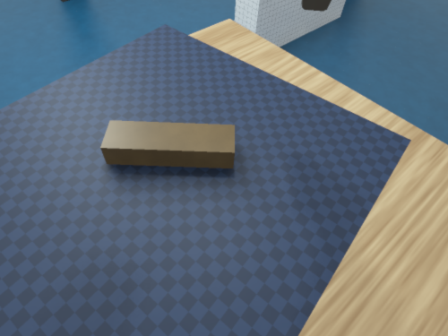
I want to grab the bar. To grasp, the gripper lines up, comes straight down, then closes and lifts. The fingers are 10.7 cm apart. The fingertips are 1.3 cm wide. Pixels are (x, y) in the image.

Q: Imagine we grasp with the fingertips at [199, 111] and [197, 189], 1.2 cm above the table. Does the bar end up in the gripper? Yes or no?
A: Yes
